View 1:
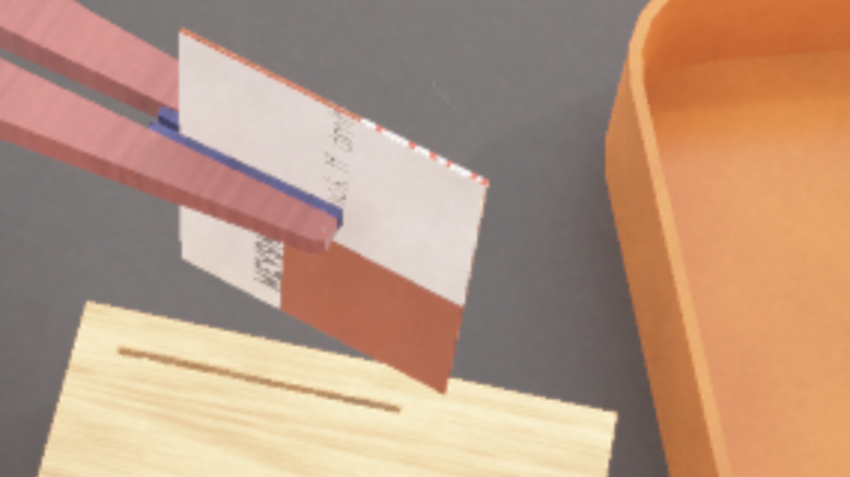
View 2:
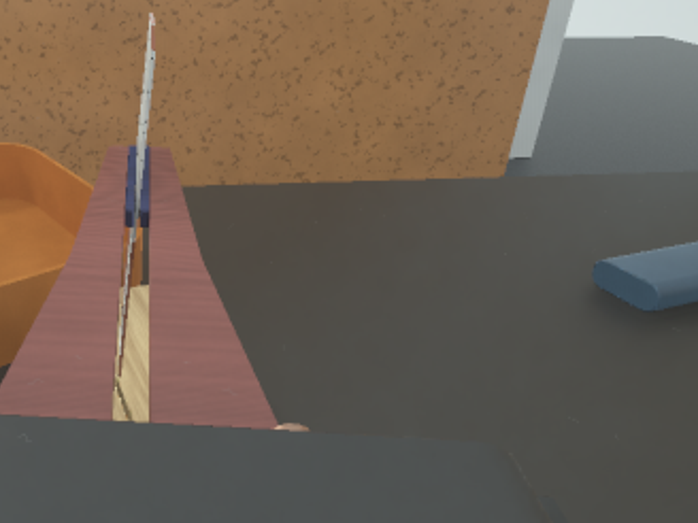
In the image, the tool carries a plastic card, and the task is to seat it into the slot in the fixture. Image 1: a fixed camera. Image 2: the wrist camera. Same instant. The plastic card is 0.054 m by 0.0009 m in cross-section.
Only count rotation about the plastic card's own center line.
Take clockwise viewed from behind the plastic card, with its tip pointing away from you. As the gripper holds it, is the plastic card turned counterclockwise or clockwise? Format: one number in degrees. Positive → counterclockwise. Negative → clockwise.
0
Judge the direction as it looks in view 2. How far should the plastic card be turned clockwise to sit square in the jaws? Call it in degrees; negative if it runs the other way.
0
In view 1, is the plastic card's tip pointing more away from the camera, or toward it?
away
